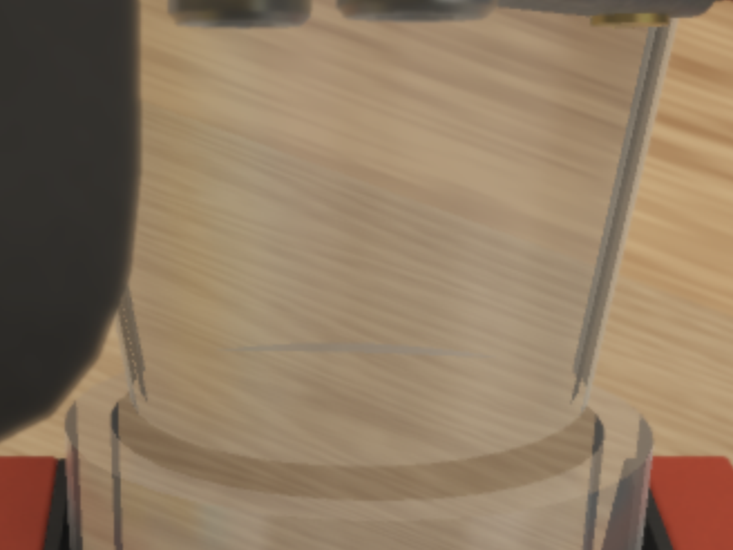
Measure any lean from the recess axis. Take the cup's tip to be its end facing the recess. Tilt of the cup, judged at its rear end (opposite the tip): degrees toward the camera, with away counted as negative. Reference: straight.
2°
